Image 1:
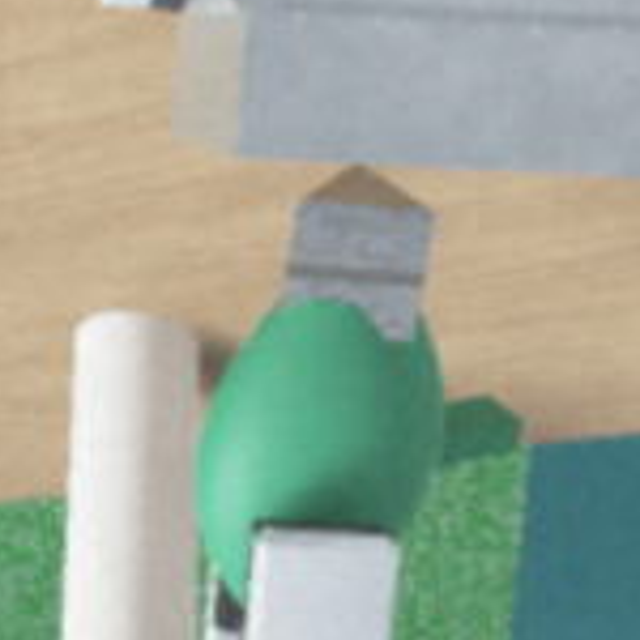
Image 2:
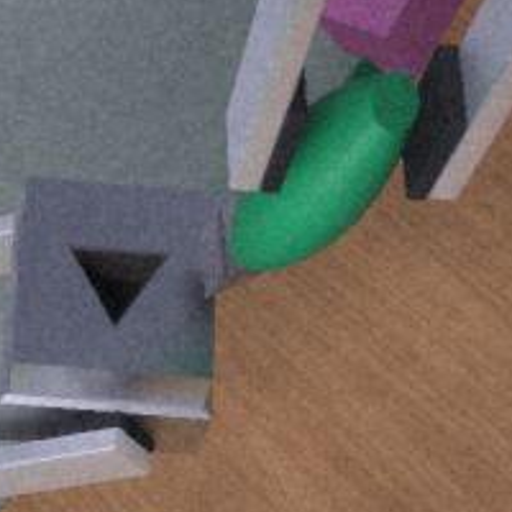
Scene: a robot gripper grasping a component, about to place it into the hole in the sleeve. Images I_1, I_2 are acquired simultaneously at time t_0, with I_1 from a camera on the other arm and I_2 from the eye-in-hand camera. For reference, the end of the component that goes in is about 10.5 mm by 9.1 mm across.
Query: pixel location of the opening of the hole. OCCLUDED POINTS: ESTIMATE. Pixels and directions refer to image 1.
[412, 156]
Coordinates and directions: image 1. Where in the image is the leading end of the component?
[363, 190]
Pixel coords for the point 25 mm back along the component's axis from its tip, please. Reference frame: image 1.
[316, 470]
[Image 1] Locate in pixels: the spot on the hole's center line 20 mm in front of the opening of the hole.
[382, 440]
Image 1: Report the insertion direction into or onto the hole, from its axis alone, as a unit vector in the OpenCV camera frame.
[0.05, -0.97, -0.23]
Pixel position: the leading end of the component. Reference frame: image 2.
[221, 269]
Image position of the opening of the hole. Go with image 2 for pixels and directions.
[117, 274]
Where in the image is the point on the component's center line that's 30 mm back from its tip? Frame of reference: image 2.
[351, 144]
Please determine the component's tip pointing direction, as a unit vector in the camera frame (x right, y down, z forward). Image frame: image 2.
[-0.39, 0.31, 0.87]
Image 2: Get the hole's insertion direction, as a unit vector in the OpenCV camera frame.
[-0.06, 0.34, 0.94]
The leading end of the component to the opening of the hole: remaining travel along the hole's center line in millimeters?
3 mm
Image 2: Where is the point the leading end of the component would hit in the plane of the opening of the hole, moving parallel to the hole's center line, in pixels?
[216, 281]
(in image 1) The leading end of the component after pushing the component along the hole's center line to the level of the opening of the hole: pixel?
[367, 145]
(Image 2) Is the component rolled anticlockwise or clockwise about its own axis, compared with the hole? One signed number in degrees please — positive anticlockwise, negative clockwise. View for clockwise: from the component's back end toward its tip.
-24.1
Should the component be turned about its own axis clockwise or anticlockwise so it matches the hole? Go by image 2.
Anticlockwise
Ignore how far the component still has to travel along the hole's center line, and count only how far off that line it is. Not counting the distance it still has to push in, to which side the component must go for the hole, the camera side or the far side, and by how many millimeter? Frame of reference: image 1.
To the camera side, 13 mm.
